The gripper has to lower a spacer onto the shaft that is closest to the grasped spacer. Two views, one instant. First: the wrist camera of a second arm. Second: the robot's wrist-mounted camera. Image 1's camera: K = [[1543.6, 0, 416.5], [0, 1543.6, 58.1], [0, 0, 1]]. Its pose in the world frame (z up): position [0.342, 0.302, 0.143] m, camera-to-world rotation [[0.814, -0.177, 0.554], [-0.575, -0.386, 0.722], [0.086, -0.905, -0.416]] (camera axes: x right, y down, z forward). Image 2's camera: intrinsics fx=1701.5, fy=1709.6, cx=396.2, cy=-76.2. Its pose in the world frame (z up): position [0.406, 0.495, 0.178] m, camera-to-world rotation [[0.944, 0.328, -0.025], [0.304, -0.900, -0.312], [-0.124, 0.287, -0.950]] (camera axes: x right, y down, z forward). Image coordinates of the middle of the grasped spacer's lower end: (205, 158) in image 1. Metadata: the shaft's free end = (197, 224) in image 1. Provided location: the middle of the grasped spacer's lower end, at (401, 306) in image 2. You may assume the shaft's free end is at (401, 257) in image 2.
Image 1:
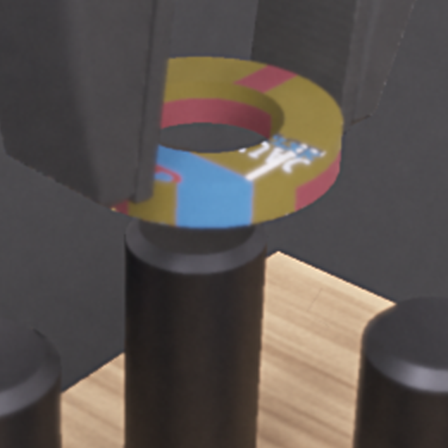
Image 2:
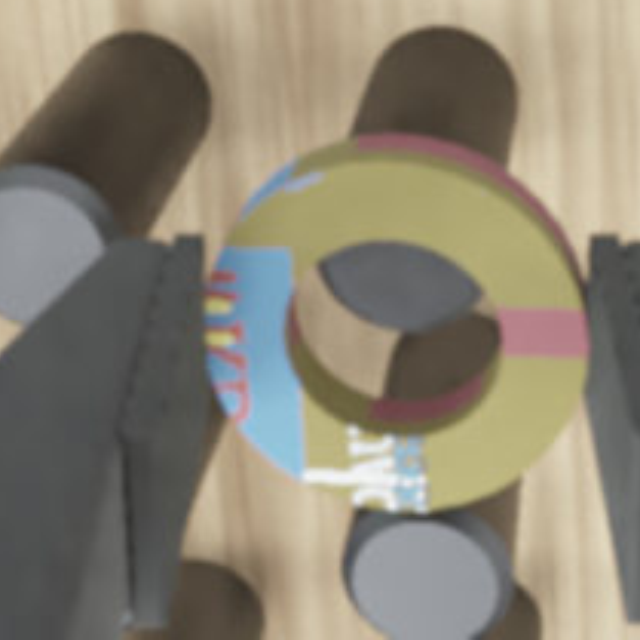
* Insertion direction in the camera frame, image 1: [-0.09, 0.91, 0.42]
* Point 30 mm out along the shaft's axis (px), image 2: (344, 479)
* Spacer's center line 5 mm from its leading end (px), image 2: (392, 340)
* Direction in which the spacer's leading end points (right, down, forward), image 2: [0.13, -0.29, 0.95]
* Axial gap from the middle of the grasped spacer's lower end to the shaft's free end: 8 mm
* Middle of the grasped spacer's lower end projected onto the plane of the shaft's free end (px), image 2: (412, 258)
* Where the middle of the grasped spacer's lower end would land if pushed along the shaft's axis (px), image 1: (203, 221)
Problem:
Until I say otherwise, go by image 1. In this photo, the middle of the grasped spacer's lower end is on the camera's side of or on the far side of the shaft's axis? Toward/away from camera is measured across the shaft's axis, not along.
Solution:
Far side
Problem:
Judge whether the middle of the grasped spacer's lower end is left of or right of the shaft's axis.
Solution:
Right
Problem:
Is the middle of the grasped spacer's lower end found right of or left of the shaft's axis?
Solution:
Right
